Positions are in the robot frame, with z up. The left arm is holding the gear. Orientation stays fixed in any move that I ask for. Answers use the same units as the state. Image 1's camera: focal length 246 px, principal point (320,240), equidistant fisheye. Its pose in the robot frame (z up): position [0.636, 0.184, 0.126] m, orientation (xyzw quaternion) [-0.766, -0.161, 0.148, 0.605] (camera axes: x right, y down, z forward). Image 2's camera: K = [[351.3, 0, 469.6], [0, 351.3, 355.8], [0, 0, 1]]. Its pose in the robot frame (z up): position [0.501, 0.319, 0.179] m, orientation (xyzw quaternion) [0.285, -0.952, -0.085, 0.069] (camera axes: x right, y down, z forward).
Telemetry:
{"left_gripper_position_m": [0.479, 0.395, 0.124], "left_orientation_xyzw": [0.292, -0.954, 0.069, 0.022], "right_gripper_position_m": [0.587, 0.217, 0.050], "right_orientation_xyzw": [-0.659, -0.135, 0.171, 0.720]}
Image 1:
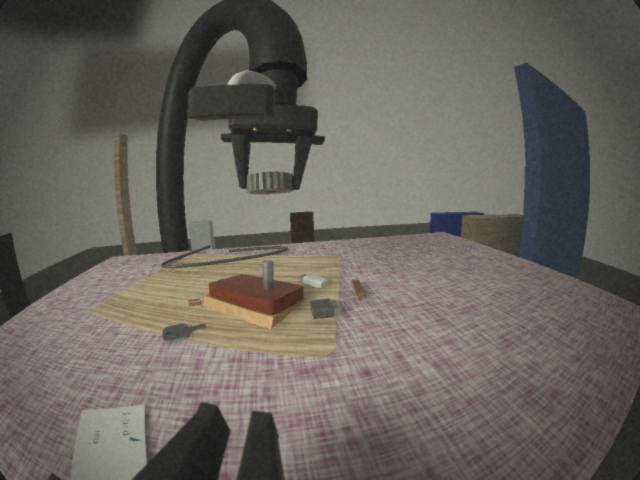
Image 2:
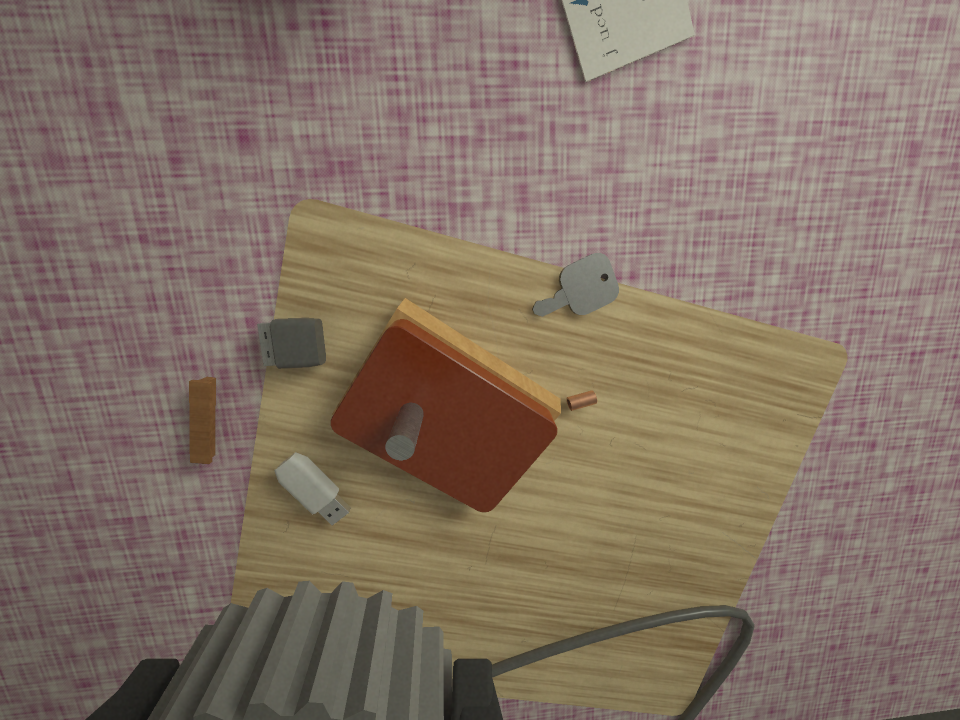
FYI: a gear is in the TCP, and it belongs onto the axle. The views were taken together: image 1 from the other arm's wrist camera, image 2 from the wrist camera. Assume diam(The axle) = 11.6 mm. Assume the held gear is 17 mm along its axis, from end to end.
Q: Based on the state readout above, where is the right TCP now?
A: [0.587, 0.217, 0.050]
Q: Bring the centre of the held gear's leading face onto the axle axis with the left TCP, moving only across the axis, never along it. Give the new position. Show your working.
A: Now at [0.479, 0.395, 0.124]
Move by [0.001, -0.003, 0.000]
x: 0.479 + 0.001 = 0.480
y: 0.395 - 0.003 = 0.392
z: 0.124 + 0.000 = 0.124
Answer: [0.480, 0.392, 0.124]
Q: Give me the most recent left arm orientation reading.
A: [0.292, -0.954, 0.069, 0.022]
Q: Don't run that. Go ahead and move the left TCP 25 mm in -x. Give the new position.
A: [0.454, 0.395, 0.124]
